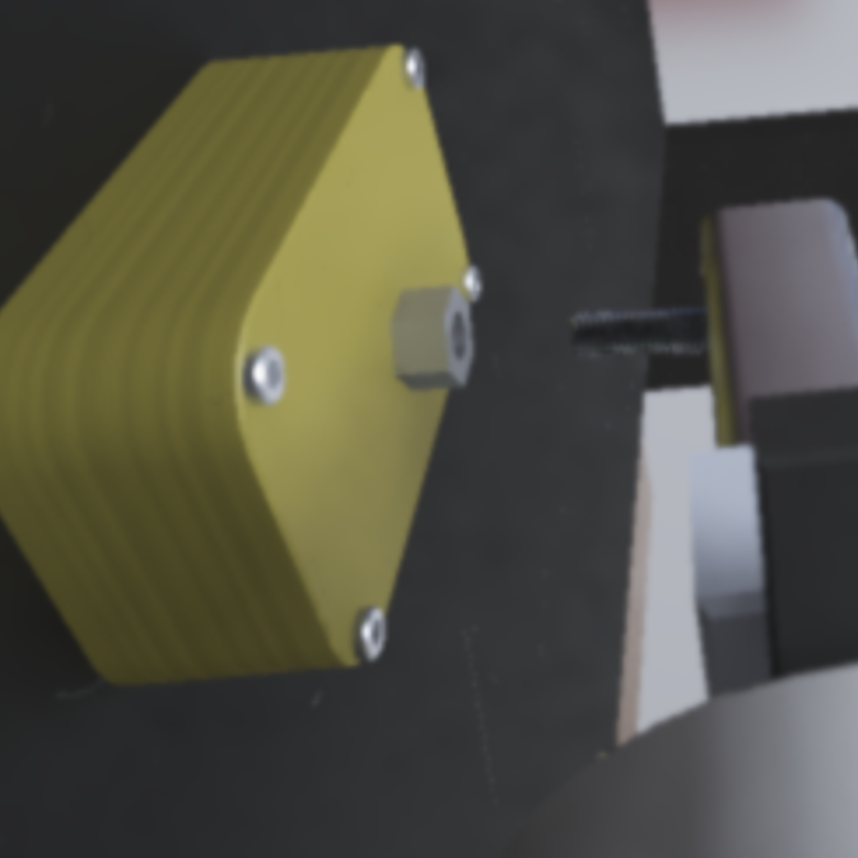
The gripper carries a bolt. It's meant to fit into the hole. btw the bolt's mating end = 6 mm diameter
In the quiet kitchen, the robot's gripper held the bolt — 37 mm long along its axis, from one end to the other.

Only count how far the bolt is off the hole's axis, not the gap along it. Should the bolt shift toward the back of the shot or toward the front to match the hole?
Toward the back

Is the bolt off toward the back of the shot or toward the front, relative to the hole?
Toward the front

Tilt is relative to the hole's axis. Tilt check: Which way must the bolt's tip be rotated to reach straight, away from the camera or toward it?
The tip must be rotated 9° toward the camera.

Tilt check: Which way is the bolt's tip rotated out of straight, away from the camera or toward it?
The tip is rotated 9° away from the camera.

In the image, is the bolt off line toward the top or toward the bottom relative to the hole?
Toward the bottom

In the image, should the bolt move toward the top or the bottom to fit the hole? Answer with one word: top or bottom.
top
